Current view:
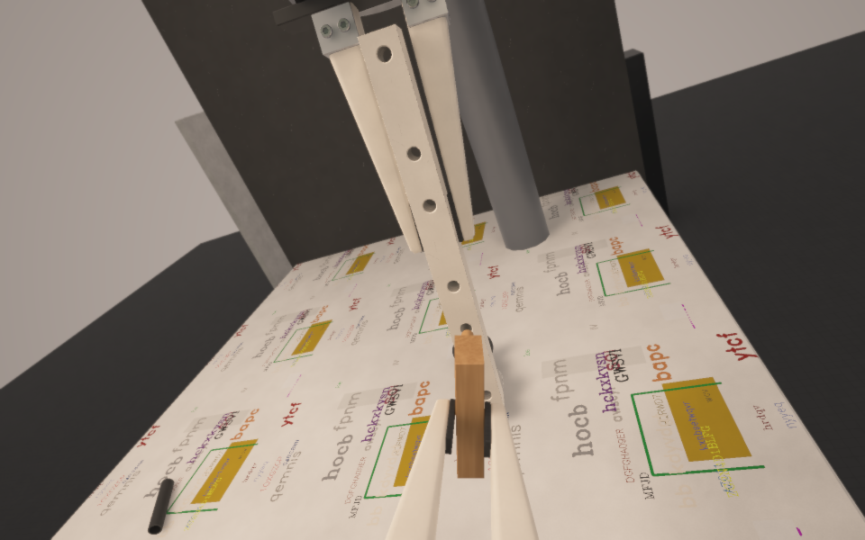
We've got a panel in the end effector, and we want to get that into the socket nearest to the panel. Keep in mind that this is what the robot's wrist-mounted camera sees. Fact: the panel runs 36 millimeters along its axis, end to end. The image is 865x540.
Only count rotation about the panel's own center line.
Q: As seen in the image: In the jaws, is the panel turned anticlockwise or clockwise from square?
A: anticlockwise
